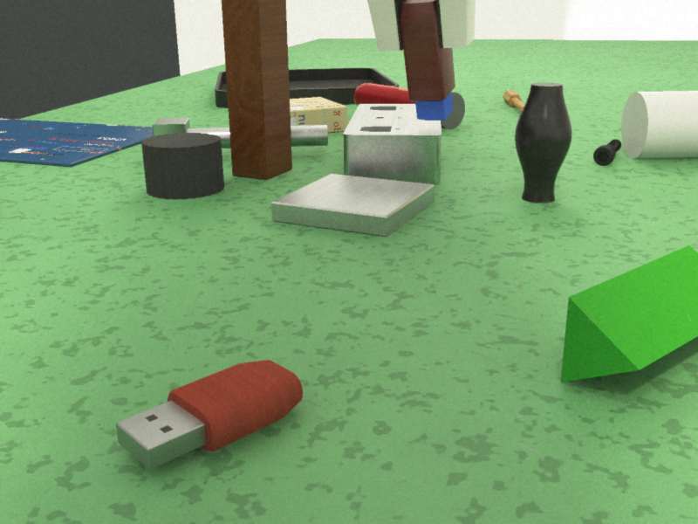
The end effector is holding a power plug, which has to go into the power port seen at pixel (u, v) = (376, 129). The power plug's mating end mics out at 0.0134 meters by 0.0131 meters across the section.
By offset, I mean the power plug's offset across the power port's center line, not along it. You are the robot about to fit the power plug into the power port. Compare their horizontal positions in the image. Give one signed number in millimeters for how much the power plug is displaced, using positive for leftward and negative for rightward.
-25 mm
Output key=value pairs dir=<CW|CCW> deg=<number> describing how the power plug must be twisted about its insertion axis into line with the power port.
dir=CCW deg=17
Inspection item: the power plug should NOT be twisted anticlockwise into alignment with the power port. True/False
False
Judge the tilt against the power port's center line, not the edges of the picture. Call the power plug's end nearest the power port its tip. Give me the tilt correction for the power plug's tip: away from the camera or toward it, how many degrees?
Toward the camera, 9°
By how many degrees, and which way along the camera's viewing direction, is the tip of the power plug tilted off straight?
9° away from the camera
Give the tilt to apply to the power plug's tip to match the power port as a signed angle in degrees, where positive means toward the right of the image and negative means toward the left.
-7°
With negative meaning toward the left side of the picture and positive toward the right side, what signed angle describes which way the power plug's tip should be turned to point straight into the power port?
-7°
